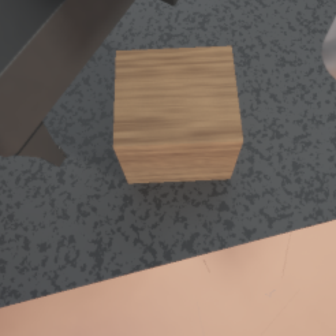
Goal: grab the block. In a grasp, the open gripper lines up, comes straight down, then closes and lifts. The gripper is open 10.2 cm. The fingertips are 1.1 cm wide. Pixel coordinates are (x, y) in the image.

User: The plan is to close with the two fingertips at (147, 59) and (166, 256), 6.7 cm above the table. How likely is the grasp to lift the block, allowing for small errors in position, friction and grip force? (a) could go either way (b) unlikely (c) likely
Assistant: b
